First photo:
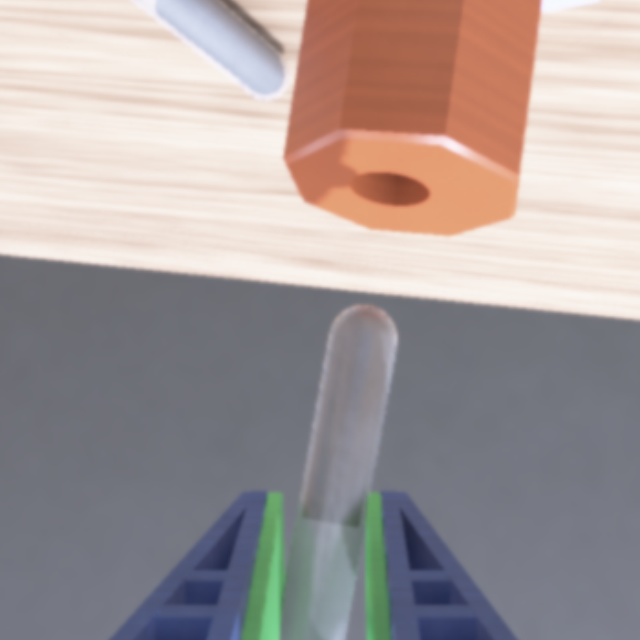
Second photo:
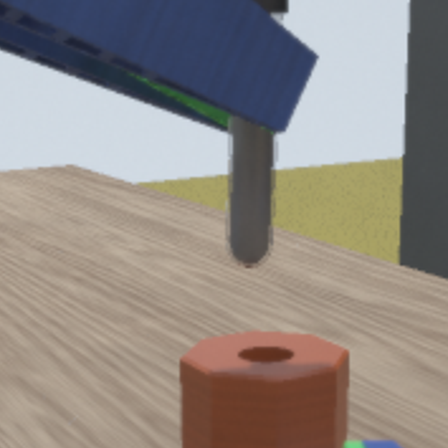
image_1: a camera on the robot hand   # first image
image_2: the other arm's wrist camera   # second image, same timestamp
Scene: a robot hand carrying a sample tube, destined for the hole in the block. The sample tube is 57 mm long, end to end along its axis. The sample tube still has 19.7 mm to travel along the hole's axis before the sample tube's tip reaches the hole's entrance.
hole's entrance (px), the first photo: (389, 189)
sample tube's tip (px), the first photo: (368, 307)
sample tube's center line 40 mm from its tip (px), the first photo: (319, 581)
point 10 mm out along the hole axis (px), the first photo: (380, 253)
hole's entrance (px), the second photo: (266, 354)
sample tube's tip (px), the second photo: (248, 267)
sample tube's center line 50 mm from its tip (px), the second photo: (257, 16)
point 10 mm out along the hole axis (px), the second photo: (266, 309)
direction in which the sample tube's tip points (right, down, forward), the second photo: [0.00, 0.93, 0.36]
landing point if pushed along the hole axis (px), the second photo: (248, 357)
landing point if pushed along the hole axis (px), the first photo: (387, 177)
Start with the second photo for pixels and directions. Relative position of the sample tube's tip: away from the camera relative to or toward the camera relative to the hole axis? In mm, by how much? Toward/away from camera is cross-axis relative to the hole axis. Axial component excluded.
toward, 2.1 mm
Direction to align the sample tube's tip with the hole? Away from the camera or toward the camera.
away
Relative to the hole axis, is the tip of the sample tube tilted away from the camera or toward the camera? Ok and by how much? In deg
away, 1 deg
